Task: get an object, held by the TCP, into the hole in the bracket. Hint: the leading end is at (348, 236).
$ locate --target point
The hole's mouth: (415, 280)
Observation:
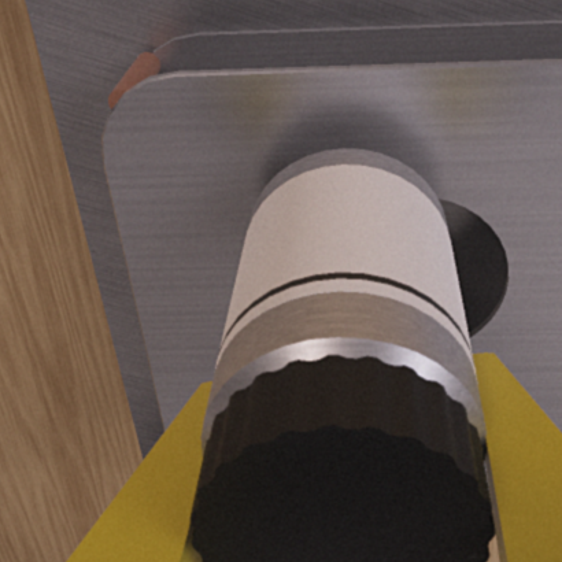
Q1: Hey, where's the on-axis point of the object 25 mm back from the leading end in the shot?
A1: (346, 312)
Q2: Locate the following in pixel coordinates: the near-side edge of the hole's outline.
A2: (414, 197)
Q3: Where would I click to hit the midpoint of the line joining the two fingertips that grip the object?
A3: (348, 378)
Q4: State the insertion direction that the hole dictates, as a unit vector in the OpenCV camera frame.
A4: [0.02, -0.58, 0.82]
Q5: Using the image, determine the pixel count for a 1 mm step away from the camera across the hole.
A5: 4.1
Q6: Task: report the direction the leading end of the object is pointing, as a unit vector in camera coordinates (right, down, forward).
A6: [0.01, -0.57, 0.82]
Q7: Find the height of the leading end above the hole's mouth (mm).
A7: 7.9
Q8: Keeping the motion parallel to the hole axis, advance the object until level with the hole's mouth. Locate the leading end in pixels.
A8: (349, 216)
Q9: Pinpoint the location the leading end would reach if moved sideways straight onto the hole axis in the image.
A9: (416, 302)
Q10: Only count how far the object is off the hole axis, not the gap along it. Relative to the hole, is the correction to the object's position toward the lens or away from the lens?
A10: Away from the lens
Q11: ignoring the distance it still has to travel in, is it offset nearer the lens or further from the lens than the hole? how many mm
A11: nearer the lens, 15.3 mm
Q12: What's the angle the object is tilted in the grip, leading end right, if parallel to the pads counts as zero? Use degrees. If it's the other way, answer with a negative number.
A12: -0.7
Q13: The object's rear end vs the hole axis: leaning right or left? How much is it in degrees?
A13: 0.6 degrees right
